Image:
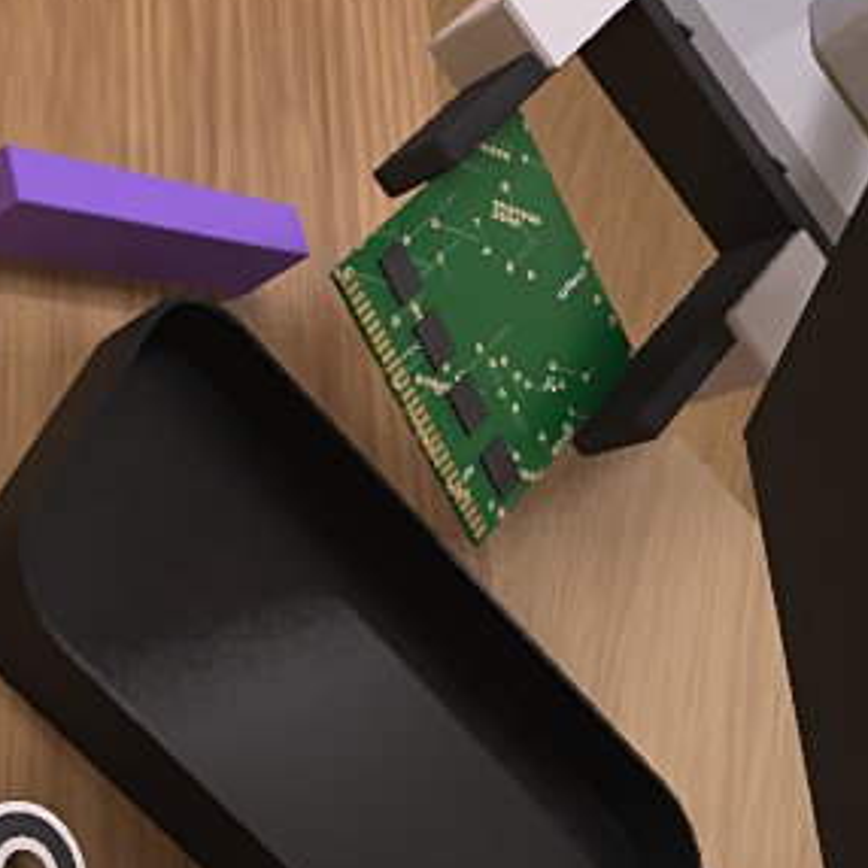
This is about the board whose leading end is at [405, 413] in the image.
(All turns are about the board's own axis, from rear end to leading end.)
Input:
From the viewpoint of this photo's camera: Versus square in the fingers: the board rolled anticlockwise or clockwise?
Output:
Clockwise

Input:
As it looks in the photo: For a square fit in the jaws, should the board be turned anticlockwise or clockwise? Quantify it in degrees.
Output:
Anticlockwise, 12°
